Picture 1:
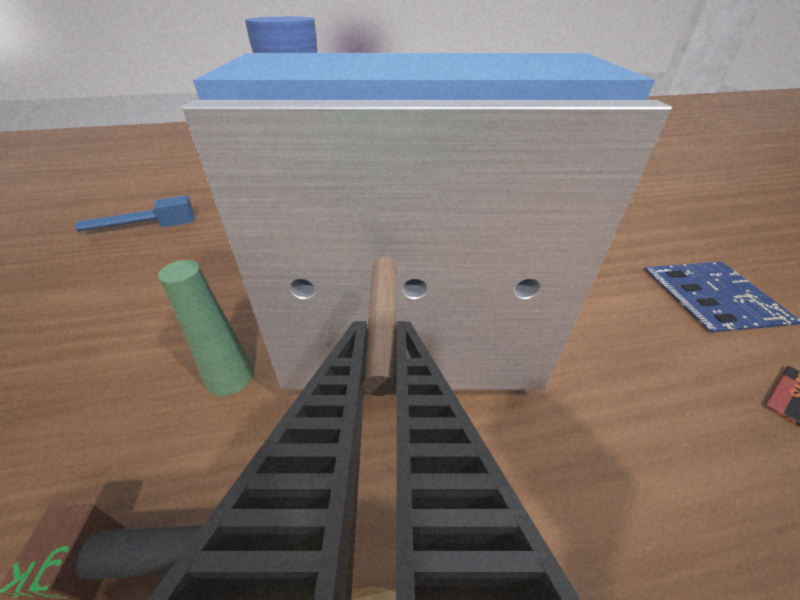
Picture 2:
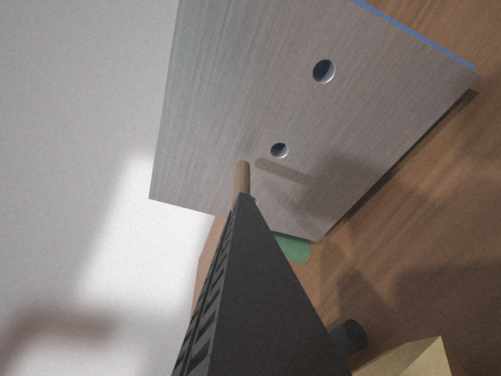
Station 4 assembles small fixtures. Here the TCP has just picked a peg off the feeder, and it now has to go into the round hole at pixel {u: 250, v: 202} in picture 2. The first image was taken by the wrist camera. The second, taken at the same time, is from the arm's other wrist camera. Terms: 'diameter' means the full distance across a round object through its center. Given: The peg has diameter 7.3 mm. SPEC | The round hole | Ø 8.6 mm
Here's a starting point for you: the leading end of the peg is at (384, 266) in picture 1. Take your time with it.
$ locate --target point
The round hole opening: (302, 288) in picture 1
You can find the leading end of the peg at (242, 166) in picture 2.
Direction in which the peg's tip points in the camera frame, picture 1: [0.00, -0.66, 0.75]
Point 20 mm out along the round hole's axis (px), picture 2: (250, 228)
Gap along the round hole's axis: 8.6 mm
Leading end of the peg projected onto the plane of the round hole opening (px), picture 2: (242, 156)
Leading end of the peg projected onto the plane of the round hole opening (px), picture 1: (385, 251)
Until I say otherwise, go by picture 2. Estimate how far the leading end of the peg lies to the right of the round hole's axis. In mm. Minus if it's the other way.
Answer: -4.4
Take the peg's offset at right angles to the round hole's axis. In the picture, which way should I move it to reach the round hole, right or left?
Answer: right
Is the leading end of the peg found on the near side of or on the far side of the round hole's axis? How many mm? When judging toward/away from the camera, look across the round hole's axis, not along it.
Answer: 33.1 mm to the near side
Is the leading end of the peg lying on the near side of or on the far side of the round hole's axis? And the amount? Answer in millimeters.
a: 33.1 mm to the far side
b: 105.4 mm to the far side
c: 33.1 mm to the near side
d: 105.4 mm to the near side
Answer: c
